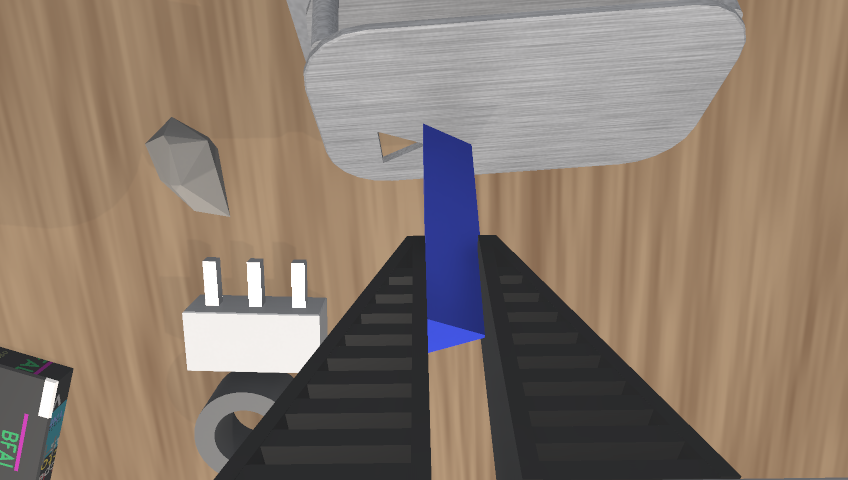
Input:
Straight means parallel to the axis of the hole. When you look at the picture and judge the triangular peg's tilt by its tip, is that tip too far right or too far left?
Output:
The tip is too far right.

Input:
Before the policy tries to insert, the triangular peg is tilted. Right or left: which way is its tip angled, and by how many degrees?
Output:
Right, 2 degrees

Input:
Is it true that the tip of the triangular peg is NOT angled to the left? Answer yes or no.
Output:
yes

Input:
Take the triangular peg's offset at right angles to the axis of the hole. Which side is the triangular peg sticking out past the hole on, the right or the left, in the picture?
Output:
right

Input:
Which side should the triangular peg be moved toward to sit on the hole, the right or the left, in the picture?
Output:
left

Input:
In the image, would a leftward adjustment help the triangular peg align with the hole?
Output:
Yes

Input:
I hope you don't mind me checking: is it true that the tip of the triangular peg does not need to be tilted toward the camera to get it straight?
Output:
No

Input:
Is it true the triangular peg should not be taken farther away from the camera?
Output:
No

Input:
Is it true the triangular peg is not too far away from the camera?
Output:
Yes
